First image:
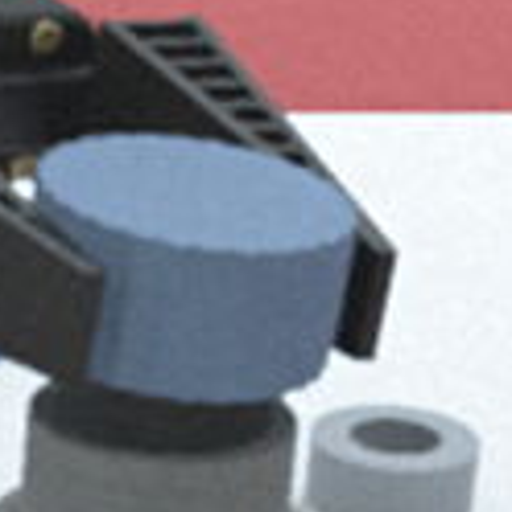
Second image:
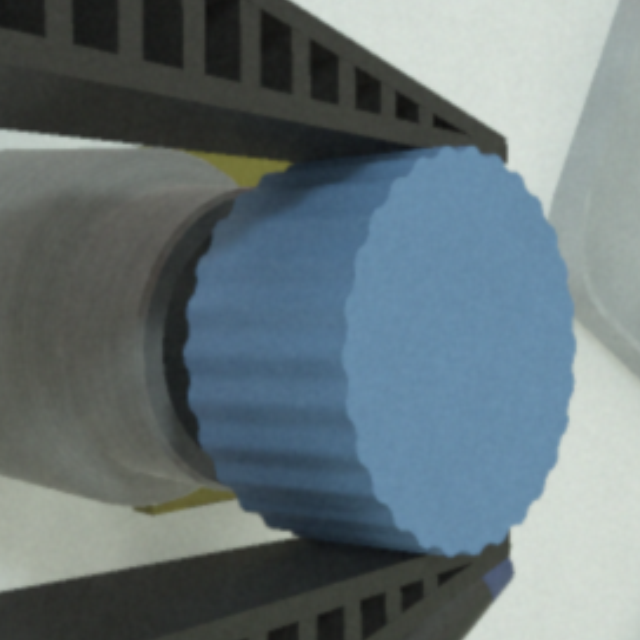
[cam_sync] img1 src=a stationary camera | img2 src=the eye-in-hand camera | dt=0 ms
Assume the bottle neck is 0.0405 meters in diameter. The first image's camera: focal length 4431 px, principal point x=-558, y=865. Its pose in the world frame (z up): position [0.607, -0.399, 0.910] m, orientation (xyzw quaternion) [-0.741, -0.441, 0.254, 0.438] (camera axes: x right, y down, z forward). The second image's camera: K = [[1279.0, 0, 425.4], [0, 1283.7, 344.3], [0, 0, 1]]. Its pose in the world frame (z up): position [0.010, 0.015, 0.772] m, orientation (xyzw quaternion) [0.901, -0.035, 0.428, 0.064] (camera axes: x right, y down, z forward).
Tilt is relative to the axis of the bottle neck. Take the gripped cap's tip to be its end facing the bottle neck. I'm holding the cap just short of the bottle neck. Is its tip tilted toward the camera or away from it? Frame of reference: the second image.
Toward the camera.
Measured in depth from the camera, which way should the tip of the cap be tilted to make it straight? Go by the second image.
Away from the camera
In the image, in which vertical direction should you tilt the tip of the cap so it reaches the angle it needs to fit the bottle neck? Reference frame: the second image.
Up
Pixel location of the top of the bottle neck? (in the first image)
x=162, y=410
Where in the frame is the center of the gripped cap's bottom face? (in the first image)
x=168, y=338
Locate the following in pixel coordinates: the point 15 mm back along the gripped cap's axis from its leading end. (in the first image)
x=186, y=244
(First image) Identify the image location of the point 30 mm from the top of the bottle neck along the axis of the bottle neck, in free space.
x=181, y=221
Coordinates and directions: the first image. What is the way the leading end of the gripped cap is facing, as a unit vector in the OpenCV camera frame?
[-0.10, 0.87, 0.49]
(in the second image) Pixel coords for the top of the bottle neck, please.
x=261, y=341
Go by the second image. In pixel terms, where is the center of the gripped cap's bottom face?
x=323, y=349
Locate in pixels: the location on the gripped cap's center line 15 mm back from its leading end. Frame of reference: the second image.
x=417, y=350
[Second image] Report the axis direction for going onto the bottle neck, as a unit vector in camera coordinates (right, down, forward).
[-0.78, -0.09, 0.62]
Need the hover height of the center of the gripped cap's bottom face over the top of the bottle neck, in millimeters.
11.5 mm
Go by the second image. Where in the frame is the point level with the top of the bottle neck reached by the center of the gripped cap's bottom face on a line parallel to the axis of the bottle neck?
x=259, y=341
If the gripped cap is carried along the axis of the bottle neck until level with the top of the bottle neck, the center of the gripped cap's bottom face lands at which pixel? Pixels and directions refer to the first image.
x=161, y=410
